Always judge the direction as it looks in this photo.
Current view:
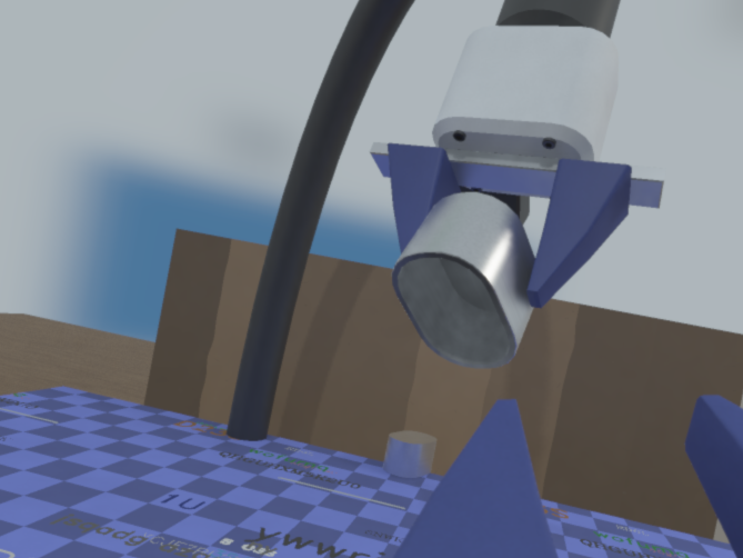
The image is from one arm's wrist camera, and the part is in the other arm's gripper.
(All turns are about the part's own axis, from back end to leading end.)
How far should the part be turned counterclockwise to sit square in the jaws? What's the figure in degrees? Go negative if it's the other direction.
-17
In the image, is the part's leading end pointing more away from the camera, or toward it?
Toward
